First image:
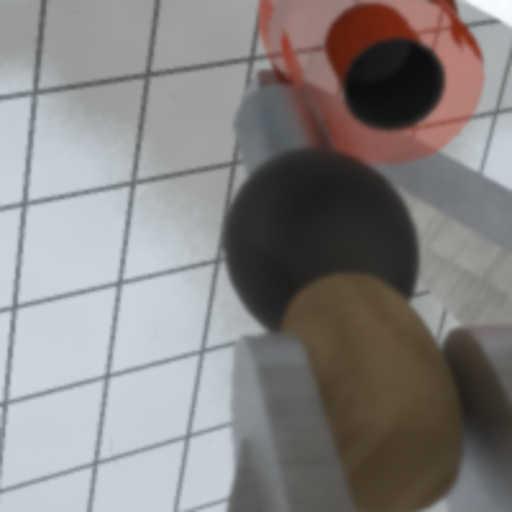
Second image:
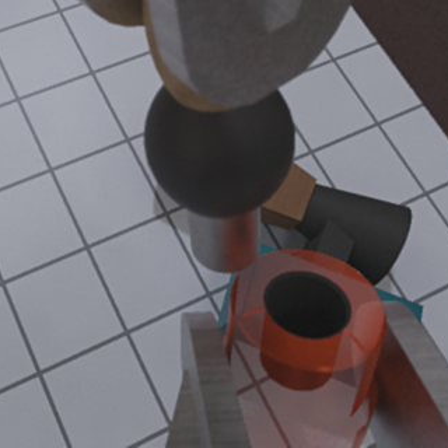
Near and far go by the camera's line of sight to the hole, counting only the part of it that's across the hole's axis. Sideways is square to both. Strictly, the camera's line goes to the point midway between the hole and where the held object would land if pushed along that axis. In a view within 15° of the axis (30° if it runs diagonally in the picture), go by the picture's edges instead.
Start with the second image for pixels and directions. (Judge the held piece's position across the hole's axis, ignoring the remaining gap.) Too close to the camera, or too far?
Too far.
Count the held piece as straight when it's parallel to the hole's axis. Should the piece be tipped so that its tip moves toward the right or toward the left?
Its tip should move toward the left.
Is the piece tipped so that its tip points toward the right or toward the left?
Its tip points toward the right.
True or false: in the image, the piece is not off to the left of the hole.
False
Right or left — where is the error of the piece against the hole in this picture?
Left
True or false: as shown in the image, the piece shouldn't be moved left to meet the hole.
True
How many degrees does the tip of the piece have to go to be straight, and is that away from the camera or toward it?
7.6°, toward the camera
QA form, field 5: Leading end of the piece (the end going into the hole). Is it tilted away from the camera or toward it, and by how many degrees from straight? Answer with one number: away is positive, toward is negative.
7.6°
